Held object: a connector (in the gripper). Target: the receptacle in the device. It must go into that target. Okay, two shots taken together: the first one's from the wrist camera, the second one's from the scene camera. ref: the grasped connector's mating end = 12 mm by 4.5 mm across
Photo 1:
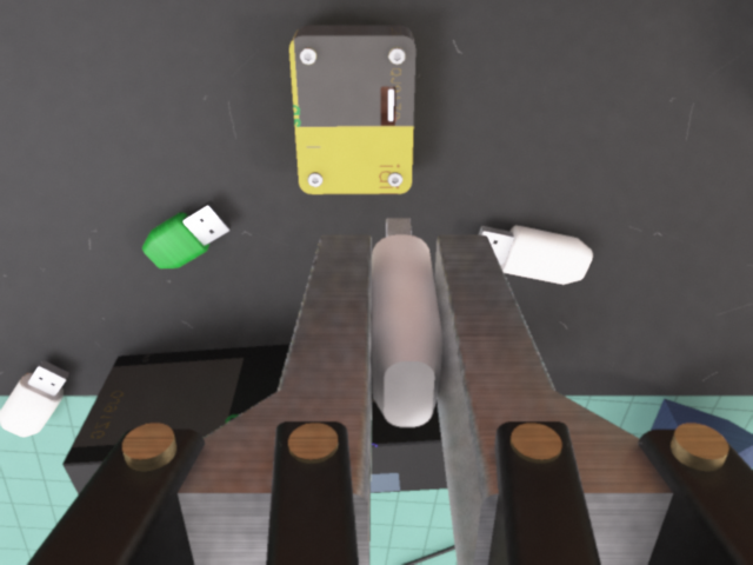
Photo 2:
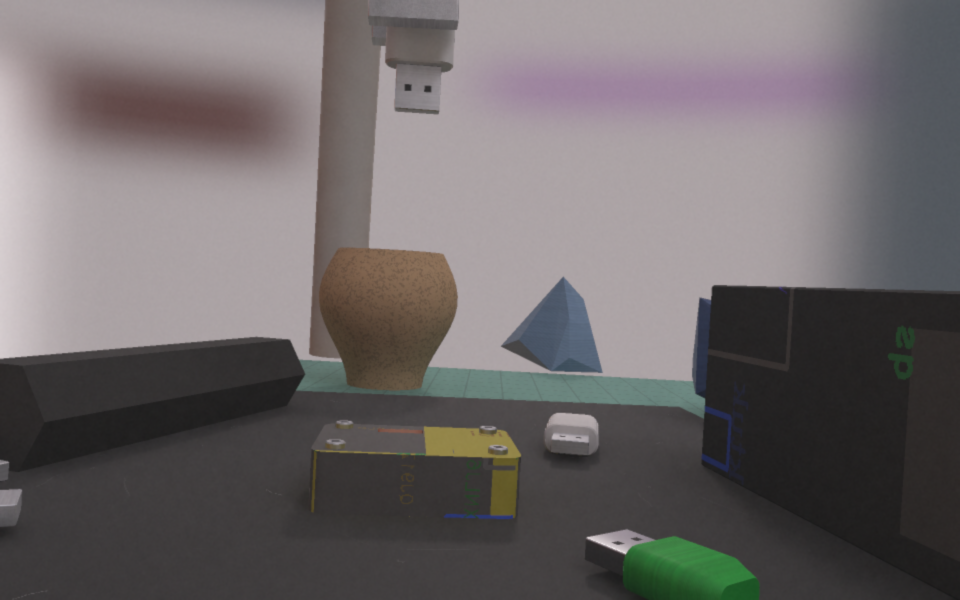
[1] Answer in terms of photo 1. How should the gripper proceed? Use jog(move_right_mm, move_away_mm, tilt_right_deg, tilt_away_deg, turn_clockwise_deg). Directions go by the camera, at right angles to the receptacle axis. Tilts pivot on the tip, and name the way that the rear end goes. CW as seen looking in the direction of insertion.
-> jog(0.0, 0.1, 0, 0, 0)
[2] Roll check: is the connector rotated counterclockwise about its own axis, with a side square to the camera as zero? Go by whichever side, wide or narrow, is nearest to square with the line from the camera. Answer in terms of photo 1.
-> no
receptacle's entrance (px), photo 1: (388, 106)
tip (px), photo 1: (397, 244)
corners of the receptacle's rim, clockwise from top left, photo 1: (380, 86), (396, 86), (395, 125), (380, 125)
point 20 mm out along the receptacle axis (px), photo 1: (389, 128)
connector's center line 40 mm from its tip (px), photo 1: (407, 383)
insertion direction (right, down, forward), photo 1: [-0.01, -0.55, 0.84]
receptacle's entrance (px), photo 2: (400, 431)
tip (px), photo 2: (416, 111)
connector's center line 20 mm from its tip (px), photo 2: (420, 36)
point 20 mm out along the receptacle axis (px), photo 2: (404, 357)
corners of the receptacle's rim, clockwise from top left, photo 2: (378, 428), (423, 430), (423, 433), (377, 431)
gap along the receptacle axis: 86.2 mm
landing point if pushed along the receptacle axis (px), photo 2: (400, 431)
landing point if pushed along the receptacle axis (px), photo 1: (388, 106)
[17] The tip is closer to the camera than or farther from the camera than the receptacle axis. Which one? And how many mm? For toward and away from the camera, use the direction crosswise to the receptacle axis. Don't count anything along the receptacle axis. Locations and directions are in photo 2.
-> 0.0 mm
